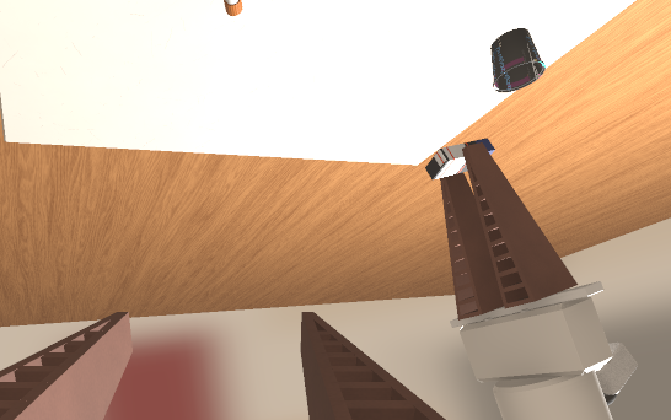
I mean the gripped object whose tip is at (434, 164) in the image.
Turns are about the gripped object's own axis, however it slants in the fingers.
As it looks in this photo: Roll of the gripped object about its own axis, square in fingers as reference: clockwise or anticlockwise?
Anticlockwise
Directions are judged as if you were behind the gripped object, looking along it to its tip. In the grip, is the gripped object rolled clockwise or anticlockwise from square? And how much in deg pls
15° clockwise
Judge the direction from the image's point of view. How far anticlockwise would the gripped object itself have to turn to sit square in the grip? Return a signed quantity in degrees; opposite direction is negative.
-15
